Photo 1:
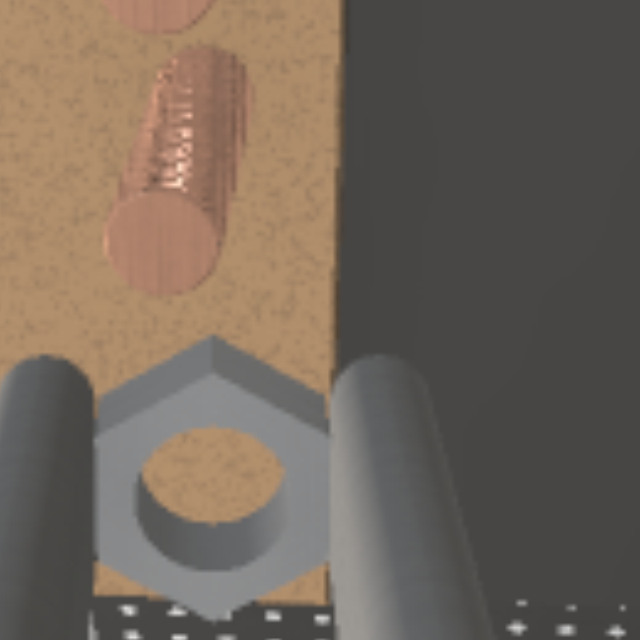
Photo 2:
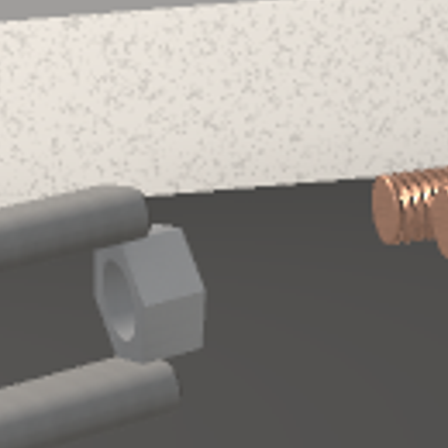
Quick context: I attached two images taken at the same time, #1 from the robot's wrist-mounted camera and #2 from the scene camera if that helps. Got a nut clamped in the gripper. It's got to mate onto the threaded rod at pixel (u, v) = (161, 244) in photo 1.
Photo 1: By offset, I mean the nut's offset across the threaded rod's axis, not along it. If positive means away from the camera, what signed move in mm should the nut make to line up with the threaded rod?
-2.7 mm
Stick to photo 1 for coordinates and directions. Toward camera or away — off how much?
2.7 mm away from the camera.
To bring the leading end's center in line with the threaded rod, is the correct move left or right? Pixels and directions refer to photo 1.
Left
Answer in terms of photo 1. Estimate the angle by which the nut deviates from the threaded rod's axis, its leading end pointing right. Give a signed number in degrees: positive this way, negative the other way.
-4
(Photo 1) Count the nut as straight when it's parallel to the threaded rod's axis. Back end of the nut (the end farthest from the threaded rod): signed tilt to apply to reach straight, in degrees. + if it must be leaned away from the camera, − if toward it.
8°
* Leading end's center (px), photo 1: (212, 454)
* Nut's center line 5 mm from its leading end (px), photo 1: (212, 481)
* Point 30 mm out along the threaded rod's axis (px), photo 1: (114, 413)
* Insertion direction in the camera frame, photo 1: [0.09, -0.50, 0.86]
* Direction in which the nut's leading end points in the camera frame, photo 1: [0.00, -0.39, 0.92]
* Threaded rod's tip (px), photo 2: (383, 209)
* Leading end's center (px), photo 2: (179, 284)
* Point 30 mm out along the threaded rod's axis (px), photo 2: (166, 238)
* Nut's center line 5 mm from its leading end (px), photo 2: (144, 293)
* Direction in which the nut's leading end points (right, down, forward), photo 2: [0.82, -0.17, 0.54]
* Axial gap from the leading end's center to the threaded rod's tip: 27.7 mm
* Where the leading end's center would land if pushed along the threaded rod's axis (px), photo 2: (377, 256)
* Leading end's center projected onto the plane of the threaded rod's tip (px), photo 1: (243, 295)
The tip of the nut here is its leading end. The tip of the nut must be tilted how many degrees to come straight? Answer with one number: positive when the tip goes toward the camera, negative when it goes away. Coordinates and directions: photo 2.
+6°
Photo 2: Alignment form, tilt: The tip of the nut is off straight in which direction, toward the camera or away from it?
The tip is off straight by 6° away from the camera.
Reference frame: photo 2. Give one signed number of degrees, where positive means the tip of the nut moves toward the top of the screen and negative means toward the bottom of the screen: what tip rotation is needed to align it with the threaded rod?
-6
